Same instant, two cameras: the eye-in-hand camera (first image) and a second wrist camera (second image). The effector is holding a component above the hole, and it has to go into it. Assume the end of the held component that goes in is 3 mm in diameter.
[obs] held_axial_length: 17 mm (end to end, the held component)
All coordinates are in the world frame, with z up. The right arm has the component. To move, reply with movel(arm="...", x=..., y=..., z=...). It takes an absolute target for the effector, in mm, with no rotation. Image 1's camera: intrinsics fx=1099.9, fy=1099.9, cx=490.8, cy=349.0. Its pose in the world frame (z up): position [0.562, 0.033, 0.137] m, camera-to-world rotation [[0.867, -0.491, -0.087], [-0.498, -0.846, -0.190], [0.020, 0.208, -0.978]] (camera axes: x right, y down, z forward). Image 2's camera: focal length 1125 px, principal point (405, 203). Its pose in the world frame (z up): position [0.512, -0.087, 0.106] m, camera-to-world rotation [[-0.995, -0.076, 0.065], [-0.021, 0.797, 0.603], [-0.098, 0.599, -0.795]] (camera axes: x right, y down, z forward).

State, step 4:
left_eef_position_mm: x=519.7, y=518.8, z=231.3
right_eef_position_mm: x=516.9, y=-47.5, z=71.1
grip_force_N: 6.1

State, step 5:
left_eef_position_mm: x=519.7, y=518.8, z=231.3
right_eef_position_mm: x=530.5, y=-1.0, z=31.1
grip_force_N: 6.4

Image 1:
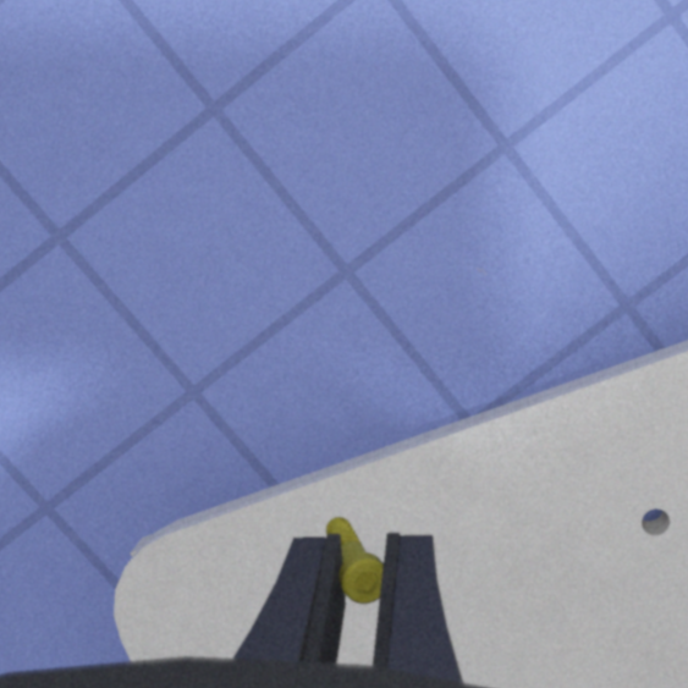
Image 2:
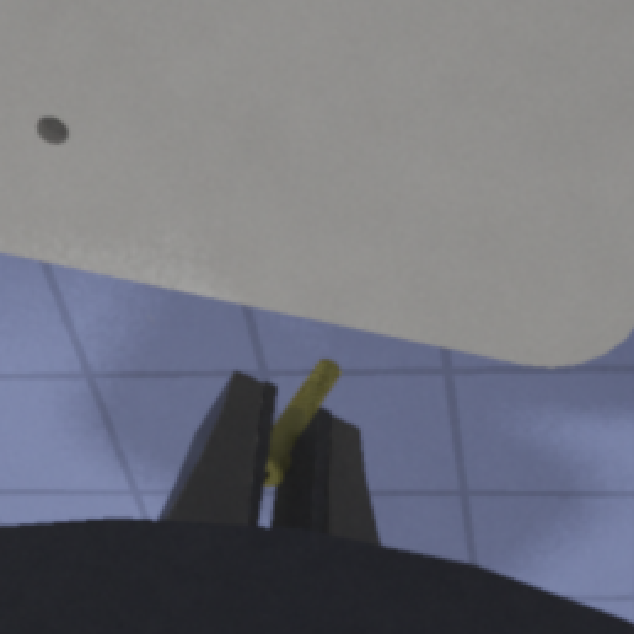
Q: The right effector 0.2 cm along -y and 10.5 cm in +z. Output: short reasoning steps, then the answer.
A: Now at x=530.5, y=-1.0, z=31.1
Move by x=0.0, y=-2.0, z=105.0
x: 530.5 + 0.0 = 530.5
y: -1.0 - 2.0 = -3.0
z: 31.1 + 105.0 = 136.1
Answer: movel(arm="right", x=530.5, y=-3.0, z=136.1)
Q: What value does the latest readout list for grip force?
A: 6.4 N
